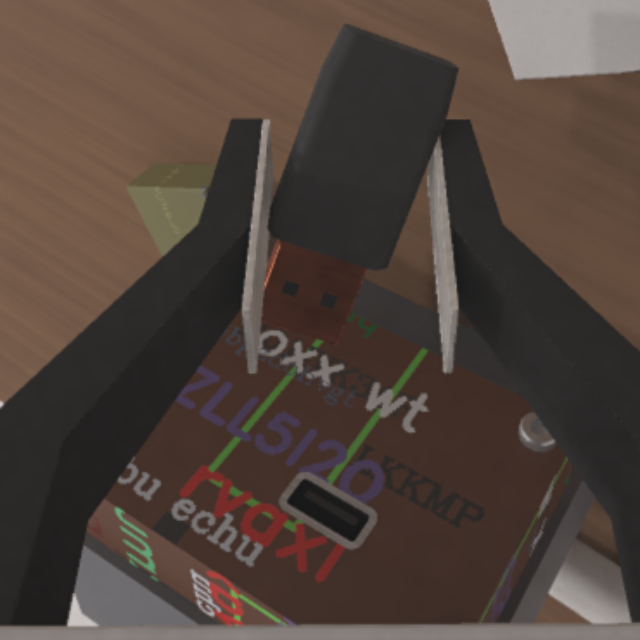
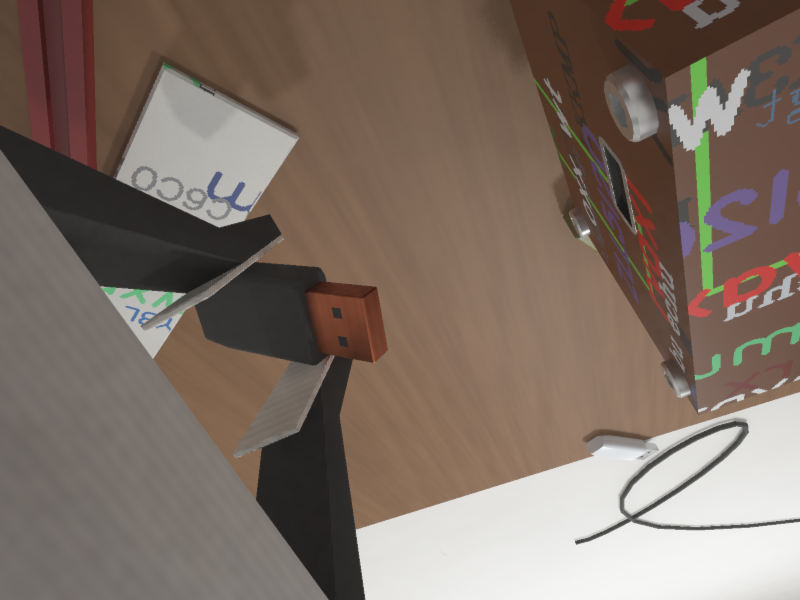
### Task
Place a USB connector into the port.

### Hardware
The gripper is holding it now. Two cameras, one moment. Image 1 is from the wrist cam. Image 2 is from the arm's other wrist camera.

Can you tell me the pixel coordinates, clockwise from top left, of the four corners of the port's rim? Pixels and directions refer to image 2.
(602,142), (620,165), (633,229), (616,205)
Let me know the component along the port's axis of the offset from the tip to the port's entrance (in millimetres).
41
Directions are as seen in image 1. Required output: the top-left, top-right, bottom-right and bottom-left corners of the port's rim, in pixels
(304,477), (371,516), (353,543), (285,502)
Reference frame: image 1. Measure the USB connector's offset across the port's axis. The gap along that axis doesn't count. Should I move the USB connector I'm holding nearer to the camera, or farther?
I should move it nearer.
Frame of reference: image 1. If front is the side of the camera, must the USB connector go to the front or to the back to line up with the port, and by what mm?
To the front, 3 mm.
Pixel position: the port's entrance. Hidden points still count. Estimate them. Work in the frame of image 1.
(327,509)
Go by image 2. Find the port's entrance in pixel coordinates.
(618,187)
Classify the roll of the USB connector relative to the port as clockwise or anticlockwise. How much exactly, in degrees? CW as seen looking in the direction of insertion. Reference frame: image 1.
33 degrees anticlockwise
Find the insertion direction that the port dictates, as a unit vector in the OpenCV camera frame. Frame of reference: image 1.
[-0.01, 0.78, 0.62]
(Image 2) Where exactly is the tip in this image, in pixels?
(376,325)
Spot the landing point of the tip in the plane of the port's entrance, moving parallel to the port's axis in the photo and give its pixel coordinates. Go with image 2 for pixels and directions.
(623,209)
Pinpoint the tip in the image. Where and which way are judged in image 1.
(294,326)
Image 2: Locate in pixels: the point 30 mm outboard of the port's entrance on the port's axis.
(424,280)
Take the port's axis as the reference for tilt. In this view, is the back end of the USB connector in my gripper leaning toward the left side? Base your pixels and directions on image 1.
No
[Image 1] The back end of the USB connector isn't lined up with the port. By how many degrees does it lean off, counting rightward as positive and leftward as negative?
+22°
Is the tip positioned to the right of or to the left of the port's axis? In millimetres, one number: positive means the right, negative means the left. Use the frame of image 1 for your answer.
-4
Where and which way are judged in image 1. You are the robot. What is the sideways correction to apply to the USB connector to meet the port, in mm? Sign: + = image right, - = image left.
+4 mm
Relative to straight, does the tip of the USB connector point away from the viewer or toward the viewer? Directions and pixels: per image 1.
toward
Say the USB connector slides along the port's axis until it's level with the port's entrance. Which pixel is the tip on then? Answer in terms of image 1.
(303,495)
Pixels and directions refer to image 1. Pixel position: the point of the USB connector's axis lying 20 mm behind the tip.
(346,190)
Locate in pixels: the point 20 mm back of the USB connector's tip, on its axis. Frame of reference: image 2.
(284,312)
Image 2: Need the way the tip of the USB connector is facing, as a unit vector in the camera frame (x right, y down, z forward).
[0.85, 0.09, -0.52]
